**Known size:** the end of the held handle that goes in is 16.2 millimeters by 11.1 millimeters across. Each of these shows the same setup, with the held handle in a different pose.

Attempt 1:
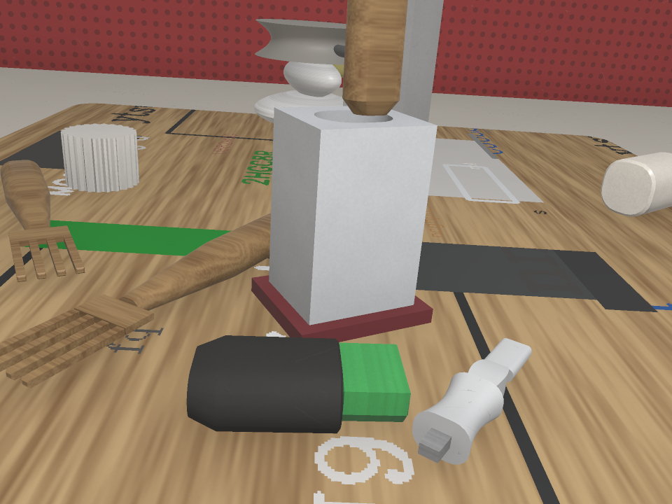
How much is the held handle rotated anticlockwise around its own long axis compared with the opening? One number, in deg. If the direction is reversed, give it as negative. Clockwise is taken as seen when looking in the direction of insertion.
-2.4

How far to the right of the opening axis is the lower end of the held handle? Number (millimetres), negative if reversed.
4.3
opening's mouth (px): (353, 116)

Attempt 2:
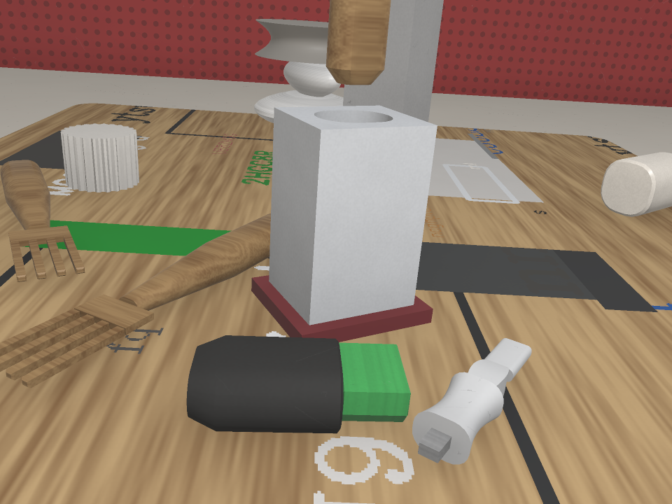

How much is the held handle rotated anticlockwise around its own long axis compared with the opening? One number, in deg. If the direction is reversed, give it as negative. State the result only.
0.0

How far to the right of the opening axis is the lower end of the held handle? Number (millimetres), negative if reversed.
-0.6
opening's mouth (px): (353, 116)

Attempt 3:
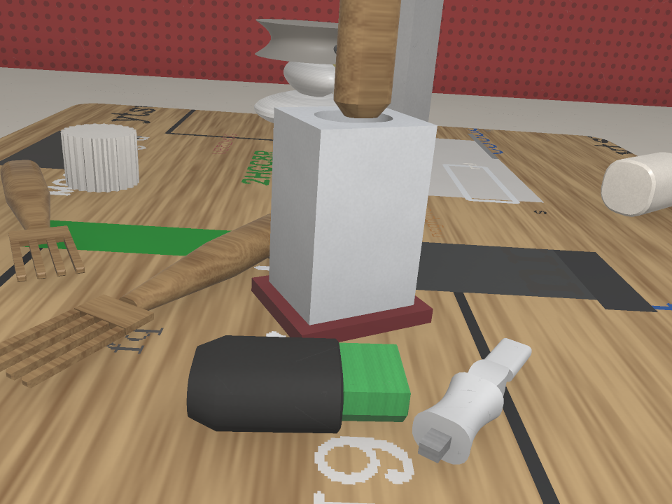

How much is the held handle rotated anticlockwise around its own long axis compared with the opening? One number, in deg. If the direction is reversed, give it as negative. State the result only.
0.0

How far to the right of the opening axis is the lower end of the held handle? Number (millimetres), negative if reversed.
2.0
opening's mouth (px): (353, 116)

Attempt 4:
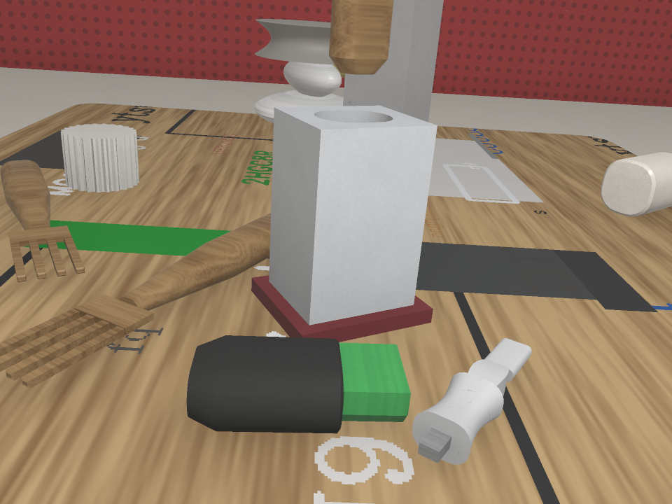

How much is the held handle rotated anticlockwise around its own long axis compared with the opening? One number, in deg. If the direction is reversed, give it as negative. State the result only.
0.0

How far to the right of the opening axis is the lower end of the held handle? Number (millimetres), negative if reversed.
0.0
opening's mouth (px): (353, 116)

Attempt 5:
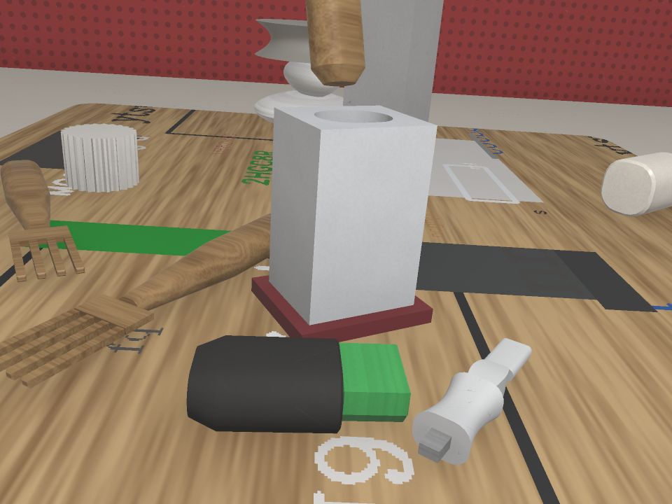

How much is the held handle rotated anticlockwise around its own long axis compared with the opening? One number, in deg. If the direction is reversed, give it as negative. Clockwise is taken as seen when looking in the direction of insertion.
19.7

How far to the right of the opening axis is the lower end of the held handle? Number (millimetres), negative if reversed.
-4.5
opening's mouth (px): (353, 116)

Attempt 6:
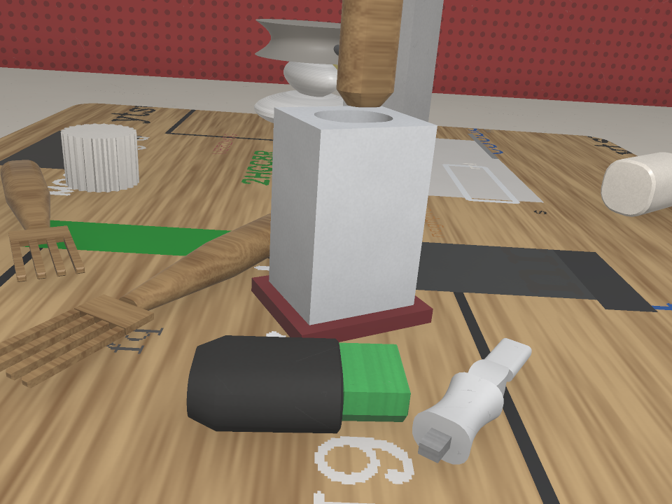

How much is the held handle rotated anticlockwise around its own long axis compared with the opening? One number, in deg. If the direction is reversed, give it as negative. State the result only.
0.0

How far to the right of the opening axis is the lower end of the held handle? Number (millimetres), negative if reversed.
2.5
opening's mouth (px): (353, 116)

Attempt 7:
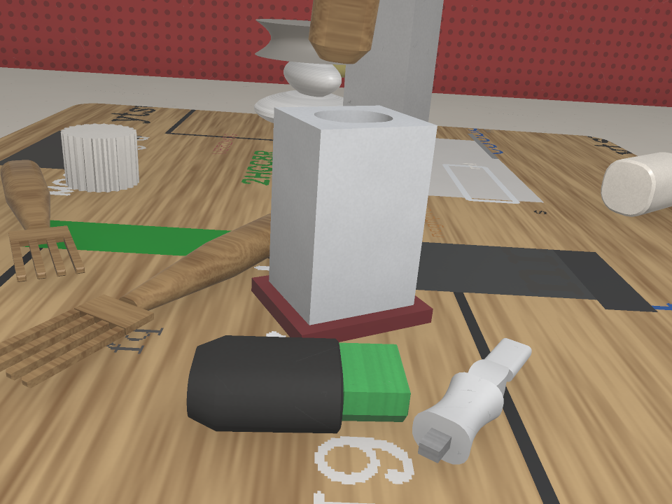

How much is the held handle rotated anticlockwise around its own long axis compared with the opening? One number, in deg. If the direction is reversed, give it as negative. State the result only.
-22.4

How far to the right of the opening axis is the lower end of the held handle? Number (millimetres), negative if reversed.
-5.4
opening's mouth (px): (353, 116)

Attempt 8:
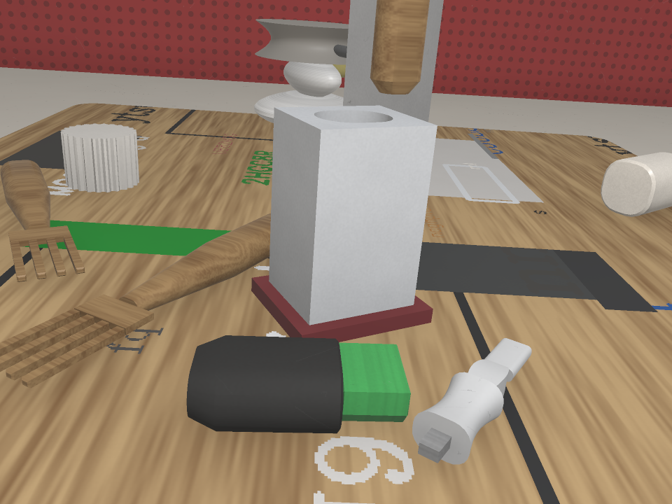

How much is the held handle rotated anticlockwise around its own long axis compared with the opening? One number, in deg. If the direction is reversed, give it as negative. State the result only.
0.0

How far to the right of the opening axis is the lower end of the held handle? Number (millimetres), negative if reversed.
10.9
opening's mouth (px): (353, 116)
